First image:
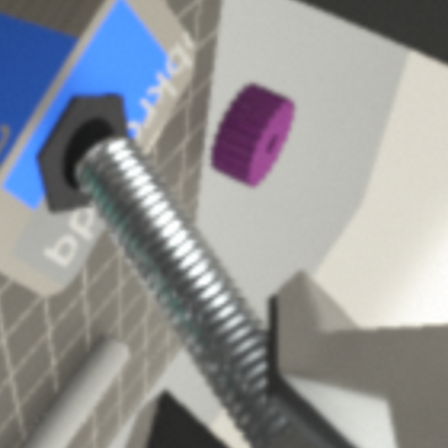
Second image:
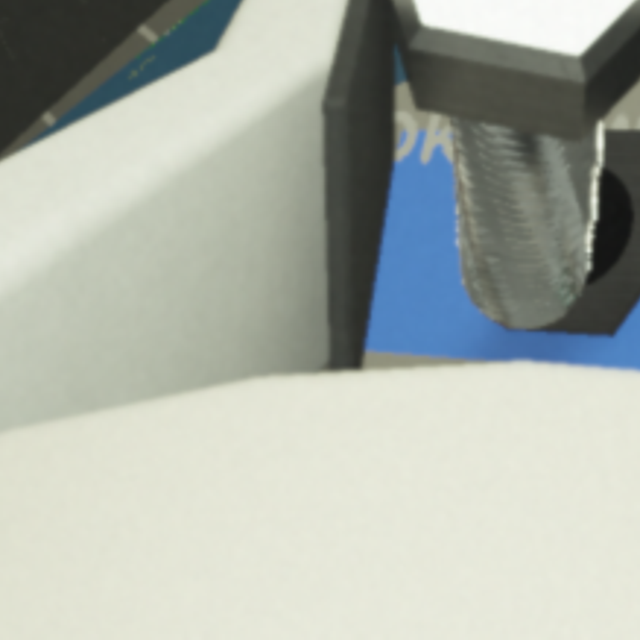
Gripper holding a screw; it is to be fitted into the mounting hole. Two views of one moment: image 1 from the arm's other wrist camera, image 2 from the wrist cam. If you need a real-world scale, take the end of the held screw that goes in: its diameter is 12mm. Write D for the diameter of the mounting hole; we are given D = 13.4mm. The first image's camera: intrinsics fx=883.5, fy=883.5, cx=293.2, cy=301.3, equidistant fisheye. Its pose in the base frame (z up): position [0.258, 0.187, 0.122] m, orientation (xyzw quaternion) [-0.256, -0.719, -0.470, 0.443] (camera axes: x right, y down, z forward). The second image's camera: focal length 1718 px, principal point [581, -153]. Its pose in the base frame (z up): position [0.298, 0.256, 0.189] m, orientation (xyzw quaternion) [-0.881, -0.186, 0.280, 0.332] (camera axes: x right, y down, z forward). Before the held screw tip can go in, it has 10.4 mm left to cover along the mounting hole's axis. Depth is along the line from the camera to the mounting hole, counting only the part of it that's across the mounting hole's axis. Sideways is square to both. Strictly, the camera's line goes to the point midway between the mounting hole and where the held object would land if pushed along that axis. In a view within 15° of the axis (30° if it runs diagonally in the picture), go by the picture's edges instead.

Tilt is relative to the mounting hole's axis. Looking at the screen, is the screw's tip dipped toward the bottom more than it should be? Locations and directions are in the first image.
No
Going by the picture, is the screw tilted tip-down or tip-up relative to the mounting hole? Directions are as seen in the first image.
tip-up
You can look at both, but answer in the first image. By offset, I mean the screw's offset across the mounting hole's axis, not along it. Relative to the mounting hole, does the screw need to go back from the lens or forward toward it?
Back from the lens, 8.2 mm.
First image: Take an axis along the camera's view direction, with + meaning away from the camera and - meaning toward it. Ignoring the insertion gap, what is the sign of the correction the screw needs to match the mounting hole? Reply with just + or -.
+
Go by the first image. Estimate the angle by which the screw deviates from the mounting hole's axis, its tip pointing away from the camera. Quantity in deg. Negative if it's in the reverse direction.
+3
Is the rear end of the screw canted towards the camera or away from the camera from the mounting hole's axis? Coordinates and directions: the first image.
towards
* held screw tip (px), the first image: [107, 161]
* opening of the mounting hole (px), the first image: [89, 153]
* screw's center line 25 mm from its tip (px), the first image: [185, 279]
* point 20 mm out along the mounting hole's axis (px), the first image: [178, 192]
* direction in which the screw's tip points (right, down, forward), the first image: [-0.55, -0.76, 0.34]
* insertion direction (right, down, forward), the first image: [-0.84, -0.40, 0.37]
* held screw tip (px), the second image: [524, 269]
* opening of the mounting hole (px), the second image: [573, 225]
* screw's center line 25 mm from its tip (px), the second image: [525, 167]
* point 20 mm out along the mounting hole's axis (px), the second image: [481, 147]
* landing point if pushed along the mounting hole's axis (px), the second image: [571, 305]
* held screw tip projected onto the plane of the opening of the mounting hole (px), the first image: [61, 141]
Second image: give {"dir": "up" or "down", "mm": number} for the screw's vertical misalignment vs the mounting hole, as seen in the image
{"dir": "down", "mm": 6.2}
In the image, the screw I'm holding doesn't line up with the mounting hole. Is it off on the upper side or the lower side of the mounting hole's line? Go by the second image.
lower
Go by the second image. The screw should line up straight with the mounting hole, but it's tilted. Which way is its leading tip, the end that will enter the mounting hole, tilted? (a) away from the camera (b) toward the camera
a
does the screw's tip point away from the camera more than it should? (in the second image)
yes
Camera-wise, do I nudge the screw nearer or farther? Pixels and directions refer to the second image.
farther
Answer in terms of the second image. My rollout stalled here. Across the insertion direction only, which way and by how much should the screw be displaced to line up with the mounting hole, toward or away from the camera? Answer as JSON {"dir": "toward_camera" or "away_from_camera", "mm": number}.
{"dir": "away_from_camera", "mm": 5.5}
